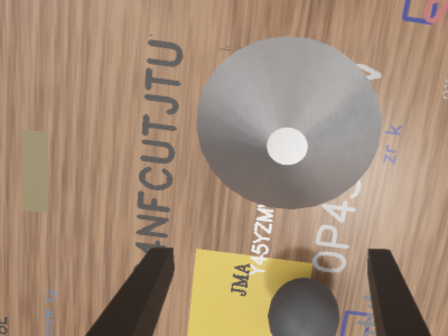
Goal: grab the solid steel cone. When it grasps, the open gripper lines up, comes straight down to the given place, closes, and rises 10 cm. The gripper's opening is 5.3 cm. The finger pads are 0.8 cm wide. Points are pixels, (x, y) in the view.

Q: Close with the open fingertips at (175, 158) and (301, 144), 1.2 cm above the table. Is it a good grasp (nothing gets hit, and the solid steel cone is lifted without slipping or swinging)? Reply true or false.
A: false
